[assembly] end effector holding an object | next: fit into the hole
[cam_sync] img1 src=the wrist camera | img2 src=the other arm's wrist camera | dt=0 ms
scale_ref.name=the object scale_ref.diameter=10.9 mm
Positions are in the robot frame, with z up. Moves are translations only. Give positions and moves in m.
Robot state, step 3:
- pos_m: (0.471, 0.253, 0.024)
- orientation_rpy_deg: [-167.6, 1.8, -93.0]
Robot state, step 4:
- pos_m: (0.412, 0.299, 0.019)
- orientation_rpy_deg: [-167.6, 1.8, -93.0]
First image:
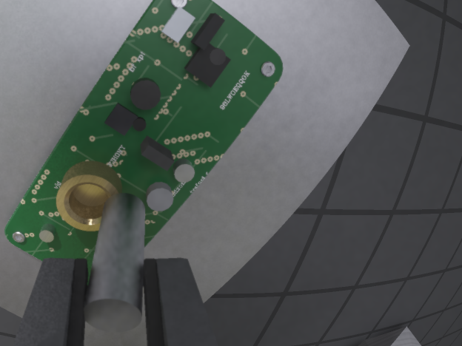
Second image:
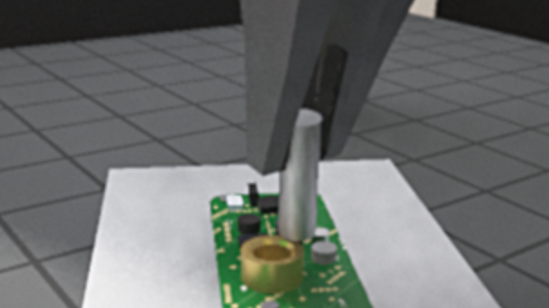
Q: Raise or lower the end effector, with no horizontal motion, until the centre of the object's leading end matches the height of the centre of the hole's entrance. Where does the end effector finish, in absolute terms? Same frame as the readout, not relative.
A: (0.412, 0.299, 0.016)

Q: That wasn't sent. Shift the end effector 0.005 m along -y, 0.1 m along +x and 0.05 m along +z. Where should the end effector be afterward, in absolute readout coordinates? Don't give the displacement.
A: (0.512, 0.294, 0.069)
